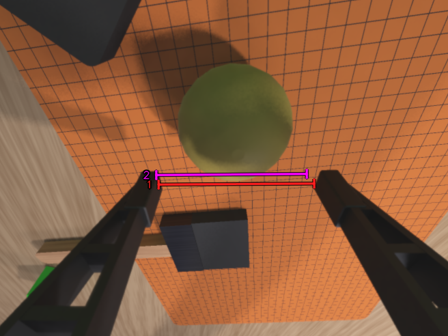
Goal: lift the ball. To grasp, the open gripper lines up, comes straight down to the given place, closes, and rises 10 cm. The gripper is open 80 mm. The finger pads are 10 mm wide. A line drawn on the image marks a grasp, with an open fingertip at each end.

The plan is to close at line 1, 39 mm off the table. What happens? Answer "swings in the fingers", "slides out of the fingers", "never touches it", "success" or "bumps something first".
slides out of the fingers
